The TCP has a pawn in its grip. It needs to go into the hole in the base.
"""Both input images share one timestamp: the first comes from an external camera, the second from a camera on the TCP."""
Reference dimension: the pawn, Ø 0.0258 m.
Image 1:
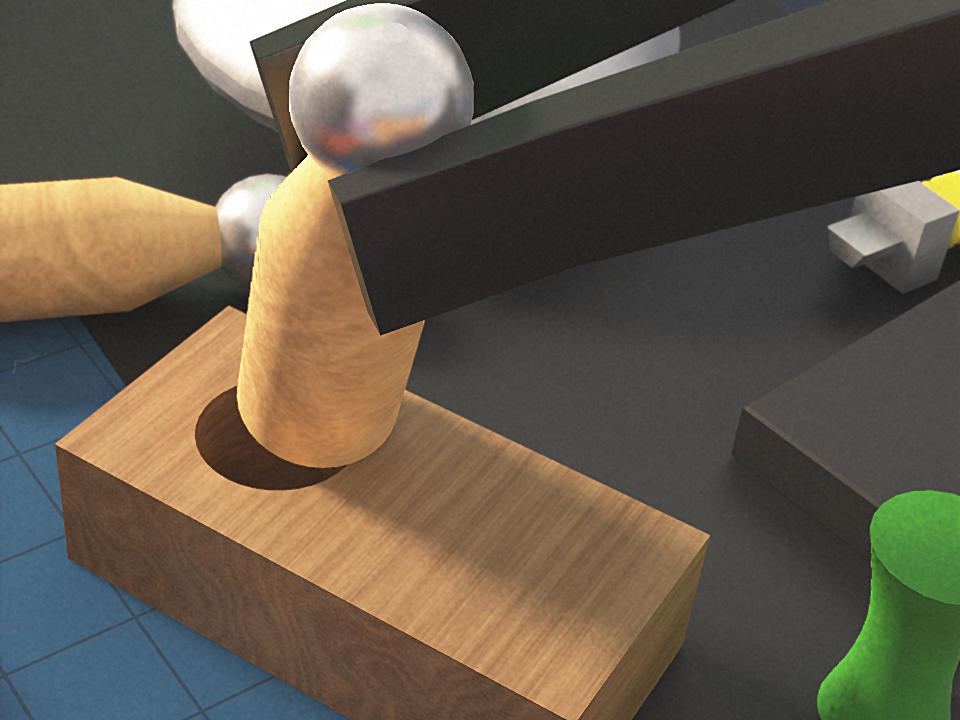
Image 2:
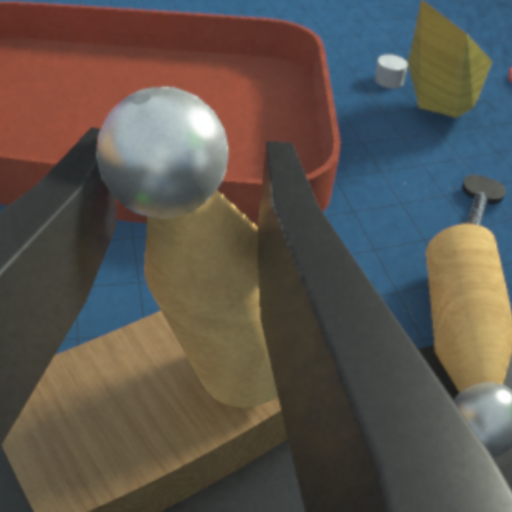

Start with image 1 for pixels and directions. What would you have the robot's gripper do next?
Tilt the pawn's upper end 5.3° left and 15.9° to the far side, pivoting on its leading end. Move the pawn 6.2 mm left and 3.9 mm to the near side. Then guide it straight in.
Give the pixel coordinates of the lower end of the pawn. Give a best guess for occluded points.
[318, 399]
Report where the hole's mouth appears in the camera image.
[278, 432]
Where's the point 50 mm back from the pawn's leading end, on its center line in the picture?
[359, 202]
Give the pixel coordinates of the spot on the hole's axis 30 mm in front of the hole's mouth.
[279, 282]
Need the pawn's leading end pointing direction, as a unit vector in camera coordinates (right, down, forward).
[-0.19, 0.55, 0.81]
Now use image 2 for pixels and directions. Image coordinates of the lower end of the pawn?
[249, 364]
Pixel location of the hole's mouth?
[242, 349]
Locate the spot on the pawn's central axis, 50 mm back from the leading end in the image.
[194, 233]
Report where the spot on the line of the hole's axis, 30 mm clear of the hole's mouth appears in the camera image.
[250, 279]
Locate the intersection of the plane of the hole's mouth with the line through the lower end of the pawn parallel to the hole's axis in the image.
[248, 371]
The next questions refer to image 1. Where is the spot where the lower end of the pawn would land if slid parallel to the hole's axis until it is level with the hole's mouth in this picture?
[317, 416]
